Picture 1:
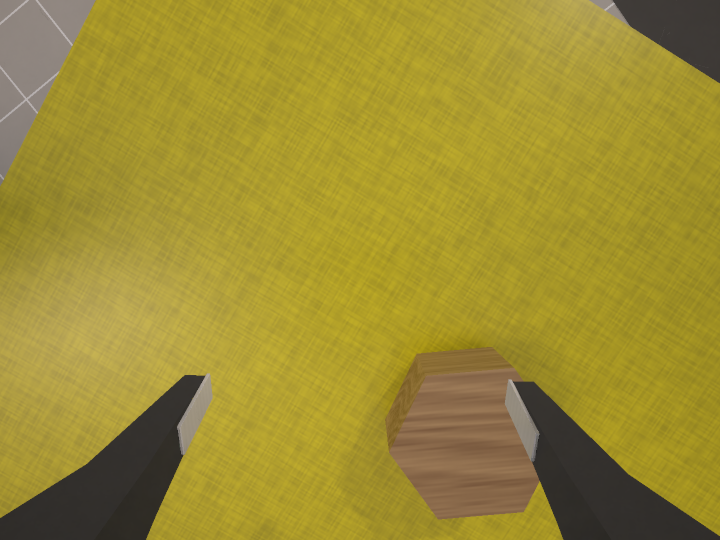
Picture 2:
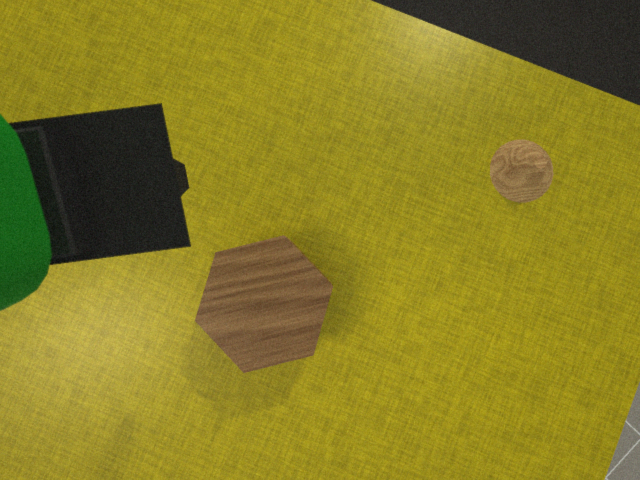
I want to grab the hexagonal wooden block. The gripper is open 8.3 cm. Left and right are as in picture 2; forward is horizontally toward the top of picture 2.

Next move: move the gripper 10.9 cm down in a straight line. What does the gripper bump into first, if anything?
Nothing
